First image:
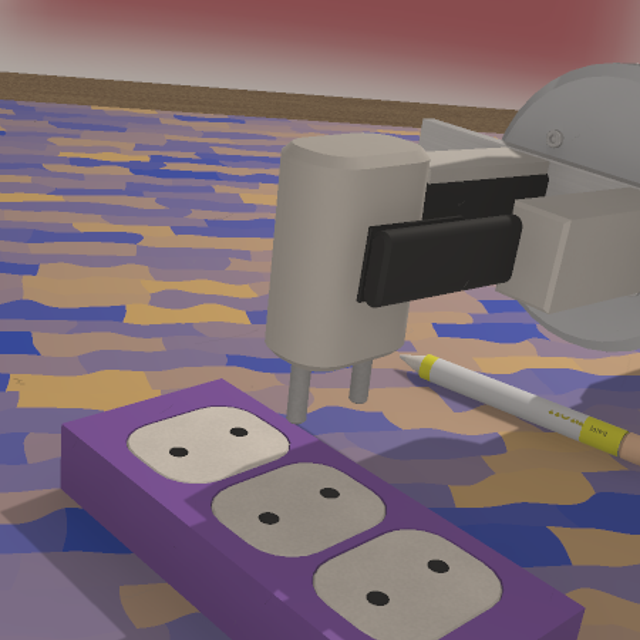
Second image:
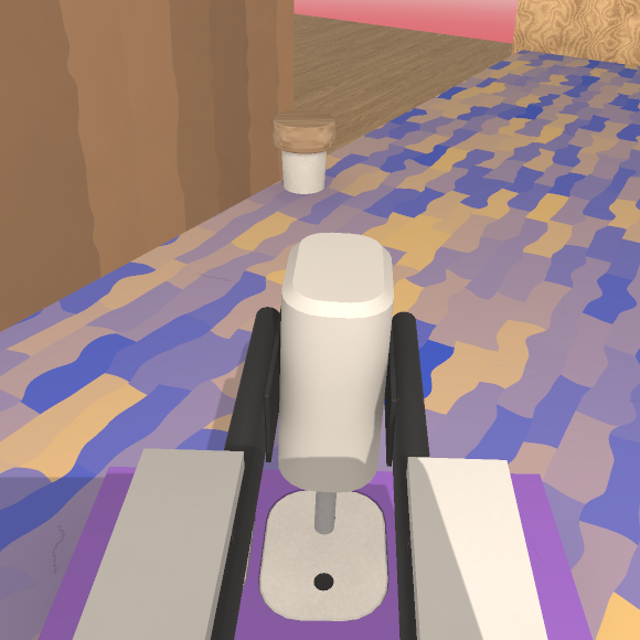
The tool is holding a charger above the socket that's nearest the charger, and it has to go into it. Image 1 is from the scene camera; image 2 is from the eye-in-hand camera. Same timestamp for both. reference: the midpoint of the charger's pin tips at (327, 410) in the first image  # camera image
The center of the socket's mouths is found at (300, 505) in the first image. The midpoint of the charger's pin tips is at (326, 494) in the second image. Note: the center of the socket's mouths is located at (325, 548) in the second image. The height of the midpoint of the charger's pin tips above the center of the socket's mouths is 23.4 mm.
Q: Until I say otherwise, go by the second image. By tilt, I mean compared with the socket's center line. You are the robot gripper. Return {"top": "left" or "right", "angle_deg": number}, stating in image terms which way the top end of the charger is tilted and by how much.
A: {"top": "right", "angle_deg": 2}
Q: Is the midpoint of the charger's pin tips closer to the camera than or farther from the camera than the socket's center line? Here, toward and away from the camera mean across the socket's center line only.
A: Closer
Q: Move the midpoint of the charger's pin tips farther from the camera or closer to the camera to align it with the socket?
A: Farther
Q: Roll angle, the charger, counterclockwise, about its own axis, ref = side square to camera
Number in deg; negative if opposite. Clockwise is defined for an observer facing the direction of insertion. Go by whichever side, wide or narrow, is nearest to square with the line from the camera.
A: 0
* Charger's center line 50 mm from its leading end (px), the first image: (352, 194)
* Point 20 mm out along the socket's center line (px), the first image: (310, 429)
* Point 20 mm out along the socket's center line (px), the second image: (326, 488)
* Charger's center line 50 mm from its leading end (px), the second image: (337, 310)
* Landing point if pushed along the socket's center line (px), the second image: (324, 565)
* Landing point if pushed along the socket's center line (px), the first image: (315, 498)
